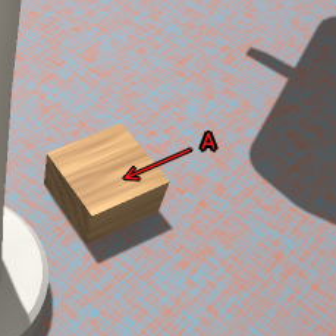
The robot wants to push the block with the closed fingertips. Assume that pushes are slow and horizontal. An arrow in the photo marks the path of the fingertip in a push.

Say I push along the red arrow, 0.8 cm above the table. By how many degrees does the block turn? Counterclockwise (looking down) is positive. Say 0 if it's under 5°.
0
